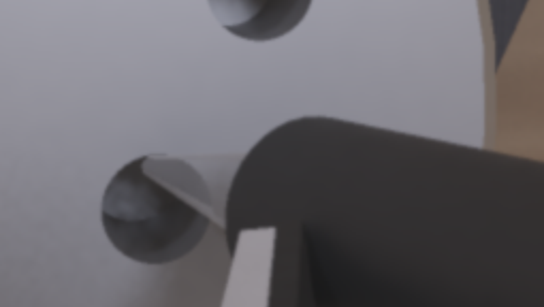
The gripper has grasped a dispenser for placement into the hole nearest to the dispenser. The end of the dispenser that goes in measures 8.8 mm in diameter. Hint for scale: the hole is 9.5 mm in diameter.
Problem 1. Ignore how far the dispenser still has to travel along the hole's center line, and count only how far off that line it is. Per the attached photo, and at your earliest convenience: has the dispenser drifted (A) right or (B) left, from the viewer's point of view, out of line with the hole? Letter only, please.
B

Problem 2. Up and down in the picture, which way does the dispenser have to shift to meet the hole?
Down

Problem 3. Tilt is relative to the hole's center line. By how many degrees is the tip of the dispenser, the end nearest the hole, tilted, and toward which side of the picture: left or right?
21° to the left
